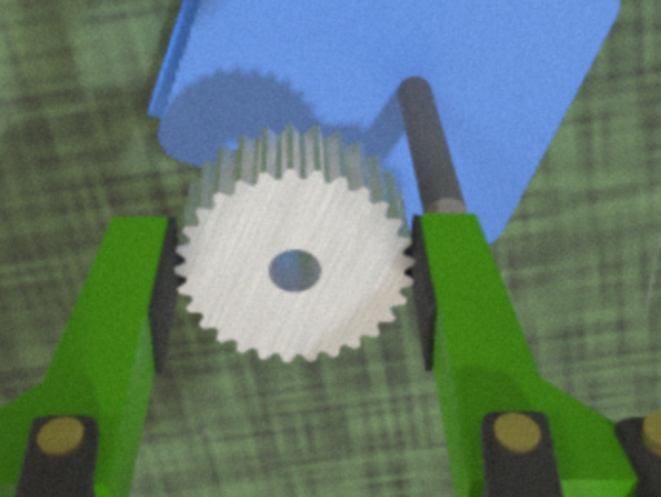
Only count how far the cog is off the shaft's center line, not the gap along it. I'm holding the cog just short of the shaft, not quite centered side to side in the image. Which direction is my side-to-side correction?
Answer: Rightward.
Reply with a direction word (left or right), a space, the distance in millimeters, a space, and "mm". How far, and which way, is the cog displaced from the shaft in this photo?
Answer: left 24 mm
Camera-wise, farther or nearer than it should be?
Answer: Nearer
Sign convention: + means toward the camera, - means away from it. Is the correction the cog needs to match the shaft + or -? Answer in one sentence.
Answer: The correction is -.
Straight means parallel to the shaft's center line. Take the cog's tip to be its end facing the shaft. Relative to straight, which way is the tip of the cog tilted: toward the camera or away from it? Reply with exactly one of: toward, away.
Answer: toward
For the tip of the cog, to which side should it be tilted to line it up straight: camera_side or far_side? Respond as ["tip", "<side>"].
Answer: ["tip", "far_side"]
